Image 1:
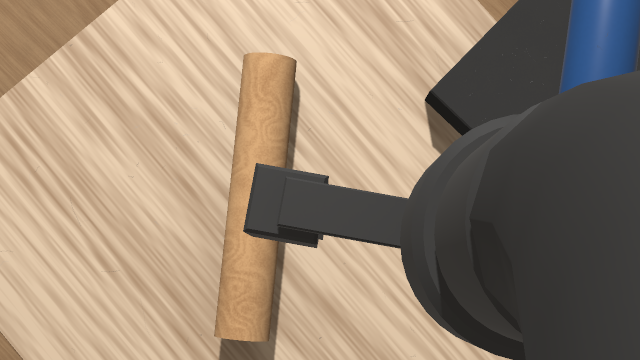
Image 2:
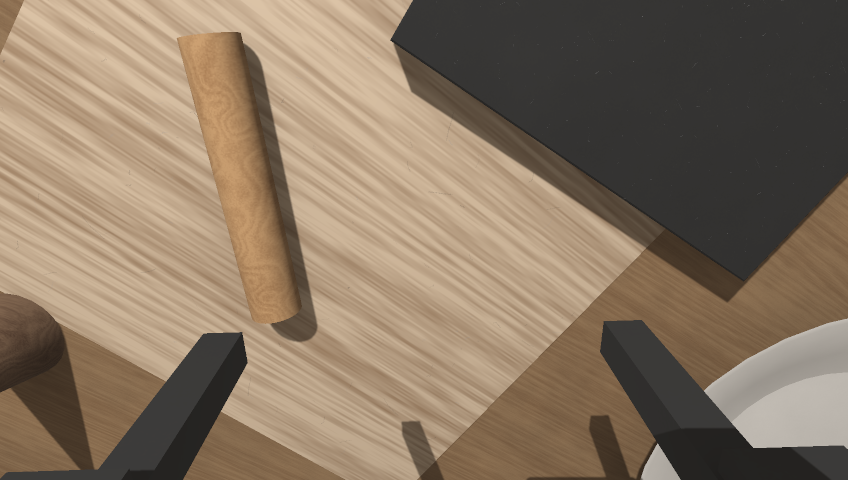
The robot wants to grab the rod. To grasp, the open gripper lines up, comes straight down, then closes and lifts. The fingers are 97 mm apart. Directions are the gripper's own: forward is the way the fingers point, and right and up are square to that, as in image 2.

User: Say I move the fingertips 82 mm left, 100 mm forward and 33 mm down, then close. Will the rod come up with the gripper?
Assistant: No

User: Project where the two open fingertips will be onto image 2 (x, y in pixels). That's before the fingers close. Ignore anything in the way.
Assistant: (156, 294) and (354, 288)

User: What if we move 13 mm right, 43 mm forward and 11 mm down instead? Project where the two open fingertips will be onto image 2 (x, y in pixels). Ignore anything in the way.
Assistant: (325, 306) and (590, 298)

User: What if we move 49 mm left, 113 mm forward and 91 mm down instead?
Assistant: (250, 375) and (423, 369)

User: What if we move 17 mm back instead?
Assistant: (223, 384) and (625, 372)

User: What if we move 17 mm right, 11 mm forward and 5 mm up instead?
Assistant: (313, 309) and (645, 299)
